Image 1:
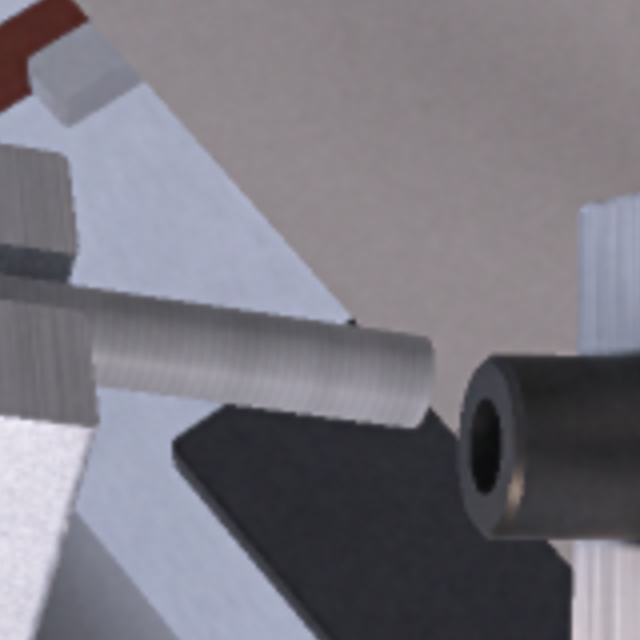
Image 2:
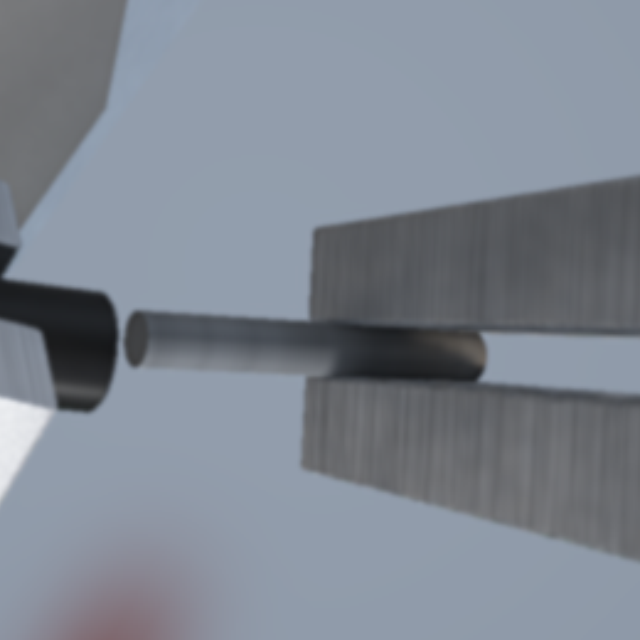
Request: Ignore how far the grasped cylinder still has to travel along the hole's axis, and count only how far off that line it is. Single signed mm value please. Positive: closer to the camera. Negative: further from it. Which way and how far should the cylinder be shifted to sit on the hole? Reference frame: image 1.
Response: -0.7

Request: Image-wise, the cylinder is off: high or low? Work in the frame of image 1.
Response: High

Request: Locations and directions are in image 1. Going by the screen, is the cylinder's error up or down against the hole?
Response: The error is up on the screen.

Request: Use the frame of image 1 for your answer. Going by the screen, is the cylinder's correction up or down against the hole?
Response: The correction is down on the screen.

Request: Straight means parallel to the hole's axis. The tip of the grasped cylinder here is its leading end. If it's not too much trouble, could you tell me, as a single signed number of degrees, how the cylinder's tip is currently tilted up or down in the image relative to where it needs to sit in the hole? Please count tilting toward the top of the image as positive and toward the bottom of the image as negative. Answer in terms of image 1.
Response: -6°

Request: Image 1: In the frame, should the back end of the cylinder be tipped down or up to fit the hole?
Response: down
